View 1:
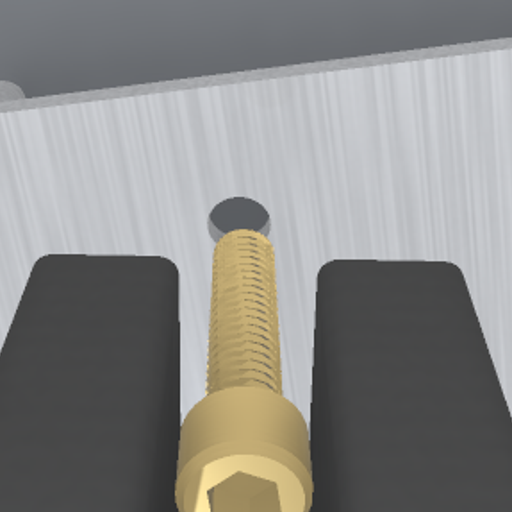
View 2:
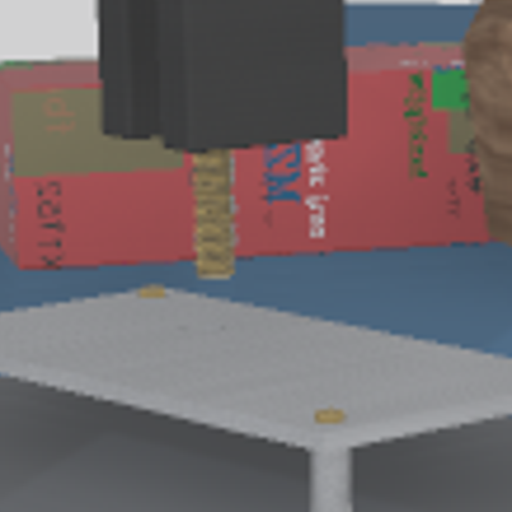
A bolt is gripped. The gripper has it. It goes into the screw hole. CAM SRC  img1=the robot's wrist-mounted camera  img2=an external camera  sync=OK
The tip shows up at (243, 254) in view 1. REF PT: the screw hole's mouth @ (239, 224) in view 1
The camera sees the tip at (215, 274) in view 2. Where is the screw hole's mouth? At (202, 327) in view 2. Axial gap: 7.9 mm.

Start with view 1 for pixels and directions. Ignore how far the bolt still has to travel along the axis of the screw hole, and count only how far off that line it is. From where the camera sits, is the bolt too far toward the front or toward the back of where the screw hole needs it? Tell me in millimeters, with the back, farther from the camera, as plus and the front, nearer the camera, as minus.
-2.2 mm
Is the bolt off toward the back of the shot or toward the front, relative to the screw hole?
Toward the front
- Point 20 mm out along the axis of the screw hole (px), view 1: (235, 368)
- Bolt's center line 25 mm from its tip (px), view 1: (244, 484)
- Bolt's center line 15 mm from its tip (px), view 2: (213, 175)
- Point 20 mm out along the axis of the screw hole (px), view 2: (198, 196)
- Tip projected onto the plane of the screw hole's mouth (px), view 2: (216, 326)
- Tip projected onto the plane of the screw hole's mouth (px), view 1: (244, 206)
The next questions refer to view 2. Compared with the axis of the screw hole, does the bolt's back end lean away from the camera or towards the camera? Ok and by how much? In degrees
0°
